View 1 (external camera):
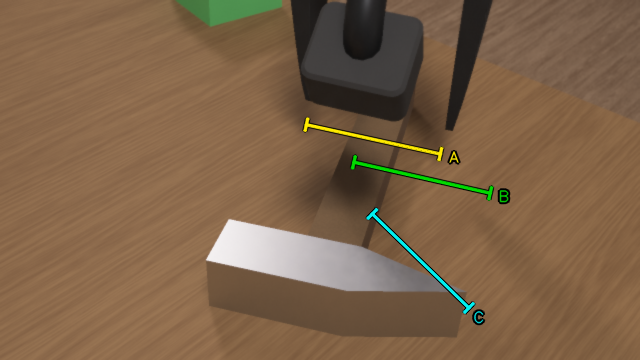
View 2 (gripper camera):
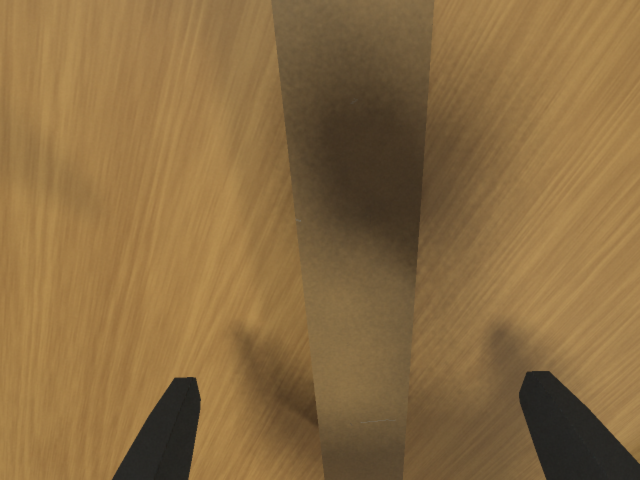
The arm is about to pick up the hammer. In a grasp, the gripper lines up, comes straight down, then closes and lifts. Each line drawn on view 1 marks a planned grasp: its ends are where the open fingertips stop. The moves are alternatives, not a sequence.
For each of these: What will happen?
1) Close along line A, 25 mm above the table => The fingers miss it, and close on air.
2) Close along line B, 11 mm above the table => A finger hits the hammer on the way in.
